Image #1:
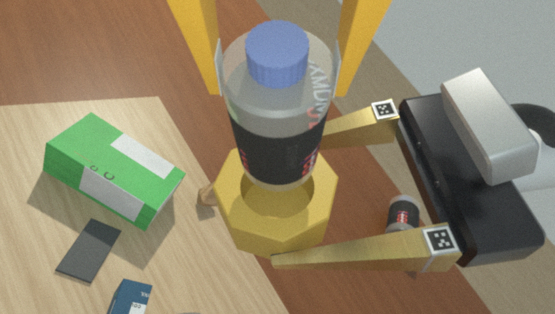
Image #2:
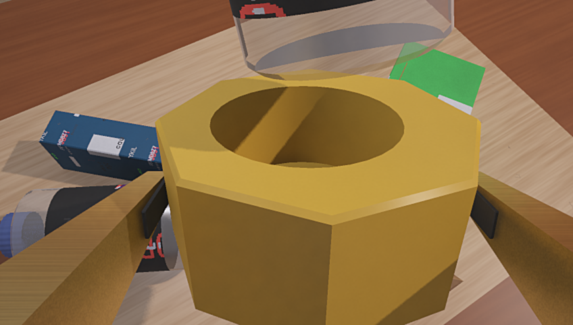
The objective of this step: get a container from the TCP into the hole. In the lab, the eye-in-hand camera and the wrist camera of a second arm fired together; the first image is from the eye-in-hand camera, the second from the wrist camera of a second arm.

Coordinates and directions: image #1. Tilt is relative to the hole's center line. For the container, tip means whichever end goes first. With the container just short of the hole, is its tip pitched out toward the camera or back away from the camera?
Back away from the camera
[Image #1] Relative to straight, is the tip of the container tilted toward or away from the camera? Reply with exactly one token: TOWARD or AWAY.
AWAY
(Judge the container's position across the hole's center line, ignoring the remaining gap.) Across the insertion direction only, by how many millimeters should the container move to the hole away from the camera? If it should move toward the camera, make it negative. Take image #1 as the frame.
-9.1 mm
